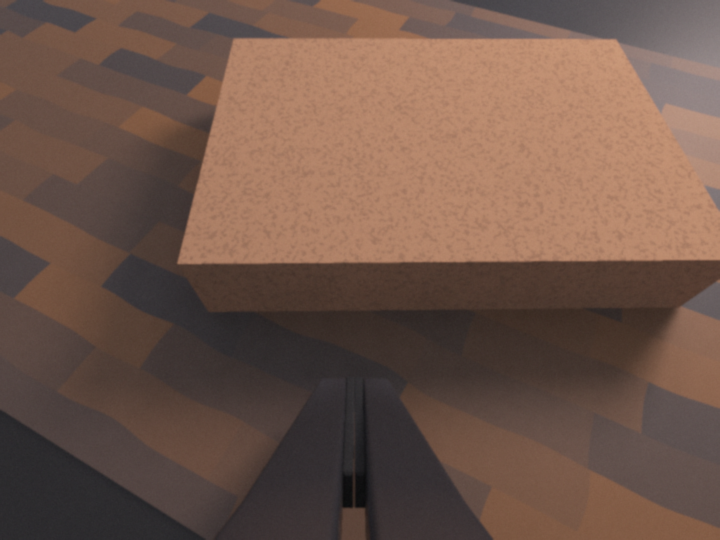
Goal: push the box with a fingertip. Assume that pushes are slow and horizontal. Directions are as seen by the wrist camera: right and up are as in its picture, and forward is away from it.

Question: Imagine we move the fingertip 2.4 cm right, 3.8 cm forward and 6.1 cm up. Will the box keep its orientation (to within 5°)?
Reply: Yes

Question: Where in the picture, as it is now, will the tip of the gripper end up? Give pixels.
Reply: (422, 190)

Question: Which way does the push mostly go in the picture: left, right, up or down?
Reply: up
